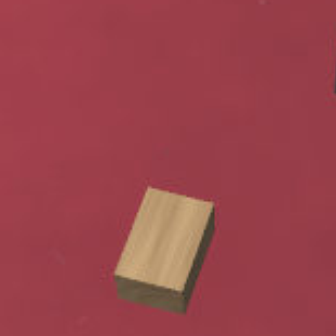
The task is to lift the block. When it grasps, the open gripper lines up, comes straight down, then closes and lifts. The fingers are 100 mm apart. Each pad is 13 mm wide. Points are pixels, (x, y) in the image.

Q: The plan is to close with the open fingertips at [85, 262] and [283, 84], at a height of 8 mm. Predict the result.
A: A finger catches its edge, and pushes it aside.
